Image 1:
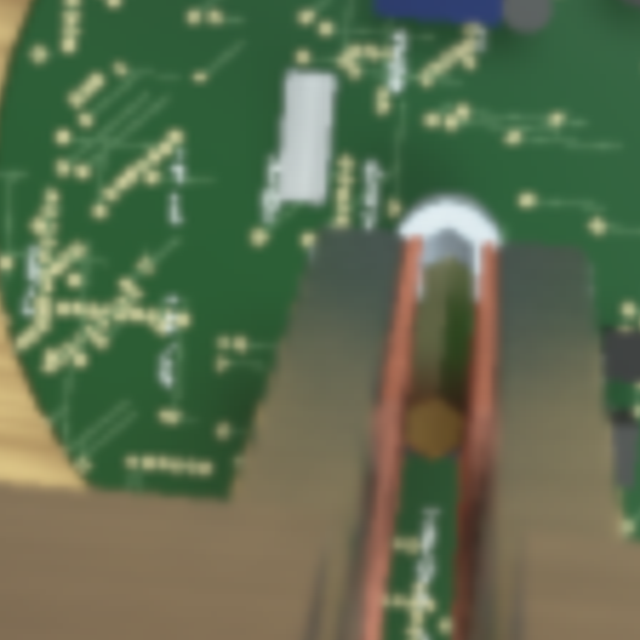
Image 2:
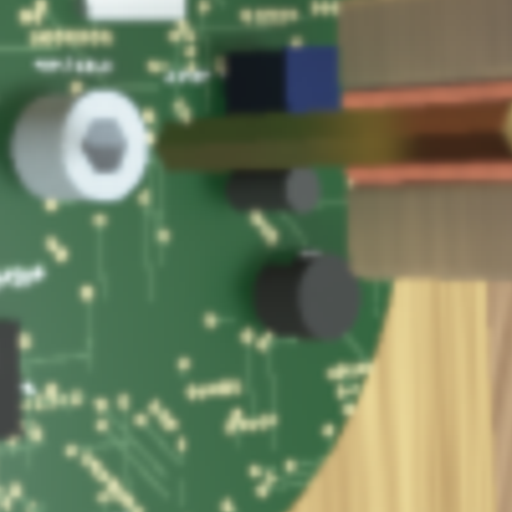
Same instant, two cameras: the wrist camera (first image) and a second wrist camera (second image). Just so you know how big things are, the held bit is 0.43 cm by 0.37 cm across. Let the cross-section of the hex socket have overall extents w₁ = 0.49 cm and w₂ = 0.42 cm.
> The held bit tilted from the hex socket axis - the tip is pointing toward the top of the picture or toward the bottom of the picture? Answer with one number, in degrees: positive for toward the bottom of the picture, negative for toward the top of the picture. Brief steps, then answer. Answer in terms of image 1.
Tip at (448, 281)
30 mm back along its center line: (437, 401)
If it were straight, that would be at (441, 359)
The difference has a component of 42.2 px toward the bottom of the picture
At about 15.66 px/mm, that's 42.2 / 15.66 = 2.7 mm
Its tail end leans asin(2.7 / 30) = 5° that way, so its tip points toward the top of the picture
Final answer: -5
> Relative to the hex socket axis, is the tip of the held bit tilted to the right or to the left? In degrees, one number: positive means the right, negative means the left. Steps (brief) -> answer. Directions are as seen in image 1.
Tip at (448, 281)
30 mm back along its center line: (437, 401)
If it were straight, that would be at (441, 359)
The difference has a component of 3.8 px to the left
At about 15.99 px/mm, that's 3.8 / 15.99 = 0.2 mm
Its tail end leans asin(0.2 / 30) = 0° that way
Final answer: 0
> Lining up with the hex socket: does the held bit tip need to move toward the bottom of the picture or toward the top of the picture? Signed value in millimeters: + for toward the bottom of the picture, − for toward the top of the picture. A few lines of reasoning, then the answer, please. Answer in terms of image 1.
Tip at (448, 281), hex socket at (447, 256)
Gap along the axis ≈ 8.6 mm
Pushed straight in, it lands at (450, 263)
Its miss has a component of 6.8 px toward the bottom of the picture
Scale that way ≈ 12.76 px/mm
Offset = 6.8 / 12.76 = 0.5 mm
Final answer: -0.5
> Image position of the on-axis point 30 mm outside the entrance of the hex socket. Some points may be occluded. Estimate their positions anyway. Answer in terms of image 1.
(440, 326)
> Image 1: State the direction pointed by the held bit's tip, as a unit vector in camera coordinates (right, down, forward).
[0.06, -0.28, 0.96]
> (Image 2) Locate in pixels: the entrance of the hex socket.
(105, 145)
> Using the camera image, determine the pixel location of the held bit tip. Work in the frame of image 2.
(174, 145)
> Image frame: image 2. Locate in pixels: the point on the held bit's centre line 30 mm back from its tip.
(462, 132)
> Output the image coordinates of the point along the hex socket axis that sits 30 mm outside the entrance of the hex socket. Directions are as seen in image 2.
(396, 131)
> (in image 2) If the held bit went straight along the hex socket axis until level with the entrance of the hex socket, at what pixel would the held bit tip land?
(100, 149)
